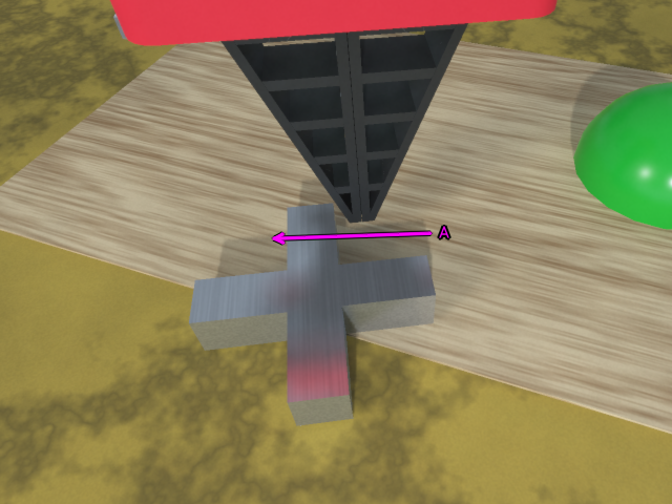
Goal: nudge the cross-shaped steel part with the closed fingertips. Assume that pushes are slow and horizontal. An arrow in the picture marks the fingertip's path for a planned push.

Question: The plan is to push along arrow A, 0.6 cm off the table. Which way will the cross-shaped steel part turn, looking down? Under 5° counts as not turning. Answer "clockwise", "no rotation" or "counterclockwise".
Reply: counterclockwise
